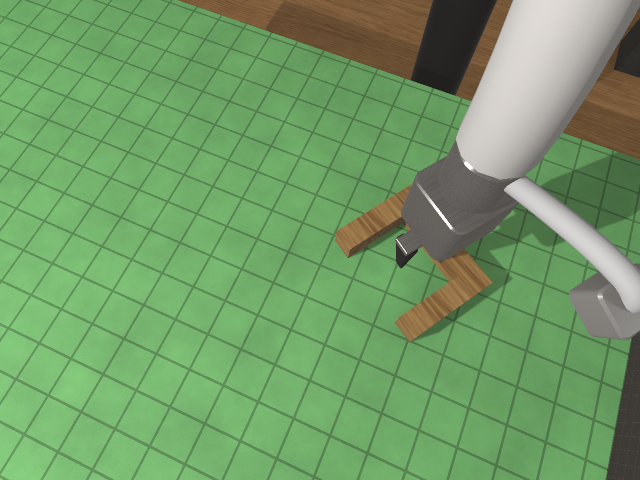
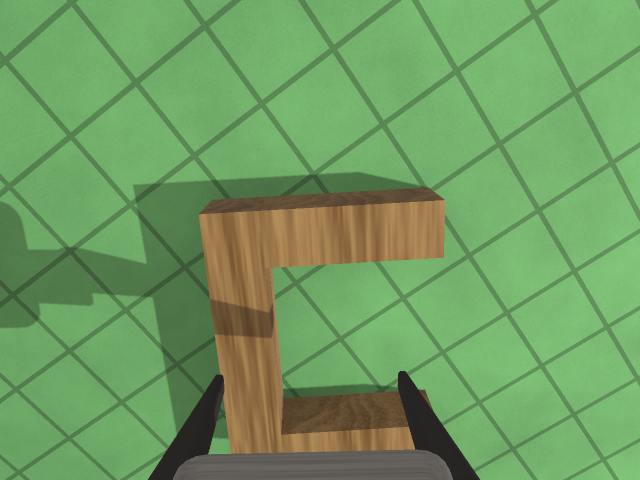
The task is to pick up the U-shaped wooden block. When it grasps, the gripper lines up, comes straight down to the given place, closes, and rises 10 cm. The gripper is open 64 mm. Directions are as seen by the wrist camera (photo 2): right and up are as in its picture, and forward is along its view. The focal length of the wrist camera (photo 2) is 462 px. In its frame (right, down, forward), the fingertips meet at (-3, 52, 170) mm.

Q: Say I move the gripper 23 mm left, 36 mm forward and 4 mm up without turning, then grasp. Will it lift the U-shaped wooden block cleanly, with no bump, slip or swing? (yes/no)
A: yes

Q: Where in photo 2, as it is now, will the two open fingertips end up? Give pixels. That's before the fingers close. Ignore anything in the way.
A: (187, 350) and (331, 347)

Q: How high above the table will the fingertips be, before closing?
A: 18 mm
